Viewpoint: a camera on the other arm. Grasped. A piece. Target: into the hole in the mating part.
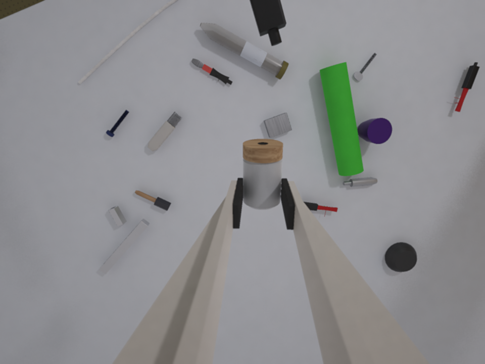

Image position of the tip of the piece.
(276, 44)
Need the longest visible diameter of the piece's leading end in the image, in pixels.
11 px
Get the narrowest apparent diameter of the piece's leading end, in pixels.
1 px
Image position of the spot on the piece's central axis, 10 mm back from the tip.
(268, 13)
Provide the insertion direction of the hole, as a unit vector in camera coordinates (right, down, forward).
[0.01, 0.92, 0.39]
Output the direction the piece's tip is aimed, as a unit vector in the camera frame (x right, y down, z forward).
[0.32, 0.90, 0.28]
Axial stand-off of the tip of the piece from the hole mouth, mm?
36.2 mm
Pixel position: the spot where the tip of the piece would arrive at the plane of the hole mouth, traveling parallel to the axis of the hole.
(273, 143)
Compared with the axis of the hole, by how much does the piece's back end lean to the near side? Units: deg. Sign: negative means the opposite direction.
-4
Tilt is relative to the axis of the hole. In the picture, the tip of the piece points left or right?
right
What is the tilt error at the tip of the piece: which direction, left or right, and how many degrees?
Right, 19°
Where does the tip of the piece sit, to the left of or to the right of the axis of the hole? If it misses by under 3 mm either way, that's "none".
Right
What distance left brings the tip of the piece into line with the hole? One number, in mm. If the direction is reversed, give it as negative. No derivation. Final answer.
4.1
